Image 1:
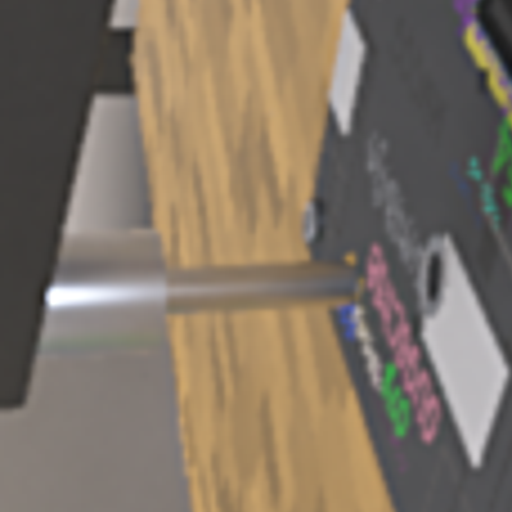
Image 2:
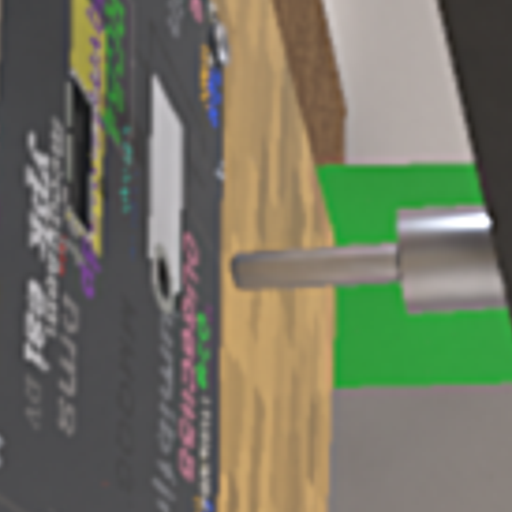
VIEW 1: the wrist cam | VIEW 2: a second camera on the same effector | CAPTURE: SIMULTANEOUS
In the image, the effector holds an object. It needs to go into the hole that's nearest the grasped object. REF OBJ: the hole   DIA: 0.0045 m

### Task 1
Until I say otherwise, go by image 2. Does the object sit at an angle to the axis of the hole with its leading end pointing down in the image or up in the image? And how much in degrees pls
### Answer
2° down
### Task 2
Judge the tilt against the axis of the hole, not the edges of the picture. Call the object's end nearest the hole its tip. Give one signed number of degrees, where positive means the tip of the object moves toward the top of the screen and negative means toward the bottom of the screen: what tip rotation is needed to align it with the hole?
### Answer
2
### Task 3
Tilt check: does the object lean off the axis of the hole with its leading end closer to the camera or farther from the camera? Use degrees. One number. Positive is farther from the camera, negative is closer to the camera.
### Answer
-1
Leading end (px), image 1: (354, 282)
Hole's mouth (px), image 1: (434, 276)
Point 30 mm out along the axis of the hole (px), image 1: (103, 283)
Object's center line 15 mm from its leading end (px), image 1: (189, 290)
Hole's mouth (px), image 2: (163, 278)
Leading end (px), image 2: (233, 272)
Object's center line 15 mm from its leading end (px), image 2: (375, 264)
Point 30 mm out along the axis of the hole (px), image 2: (447, 271)
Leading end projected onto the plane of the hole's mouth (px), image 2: (163, 274)
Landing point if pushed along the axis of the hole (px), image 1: (435, 281)
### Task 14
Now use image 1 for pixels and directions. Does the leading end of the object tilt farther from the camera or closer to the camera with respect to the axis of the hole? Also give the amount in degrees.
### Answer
2° farther
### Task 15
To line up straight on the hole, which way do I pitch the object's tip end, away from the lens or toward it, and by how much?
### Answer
Toward the lens, 2°
